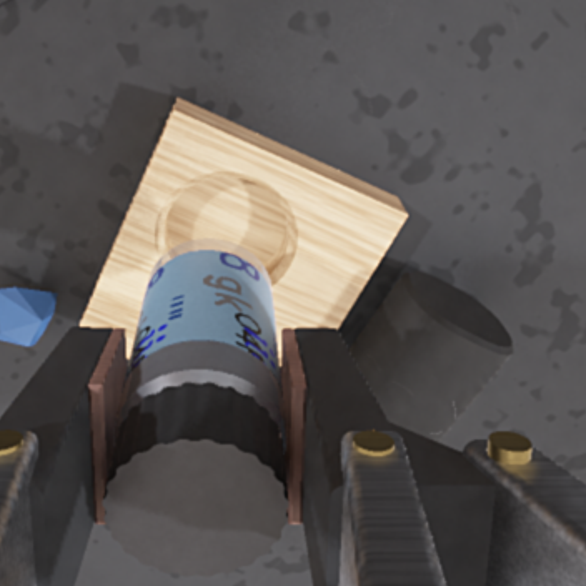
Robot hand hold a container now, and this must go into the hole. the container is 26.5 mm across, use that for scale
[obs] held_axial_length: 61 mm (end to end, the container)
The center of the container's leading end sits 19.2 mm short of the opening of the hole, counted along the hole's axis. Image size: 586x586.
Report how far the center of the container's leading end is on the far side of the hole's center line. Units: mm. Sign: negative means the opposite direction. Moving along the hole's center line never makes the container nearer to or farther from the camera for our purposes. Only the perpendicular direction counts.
3.1
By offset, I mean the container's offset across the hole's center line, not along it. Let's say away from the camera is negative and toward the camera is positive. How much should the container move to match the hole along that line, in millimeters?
+3.1 mm
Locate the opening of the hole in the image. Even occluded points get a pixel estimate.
(226, 239)
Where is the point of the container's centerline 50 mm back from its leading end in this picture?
(199, 455)
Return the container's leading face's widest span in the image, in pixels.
105 px
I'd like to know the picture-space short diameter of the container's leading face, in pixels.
91 px
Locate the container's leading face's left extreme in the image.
(156, 288)
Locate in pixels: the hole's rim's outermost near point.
(228, 179)
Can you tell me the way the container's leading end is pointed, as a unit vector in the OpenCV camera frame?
[-0.01, -0.43, 0.90]
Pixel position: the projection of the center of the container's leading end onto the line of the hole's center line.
(225, 278)
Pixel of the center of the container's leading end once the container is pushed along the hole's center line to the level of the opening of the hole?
(211, 250)
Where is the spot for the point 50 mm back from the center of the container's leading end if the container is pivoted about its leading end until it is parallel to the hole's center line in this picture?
(200, 456)
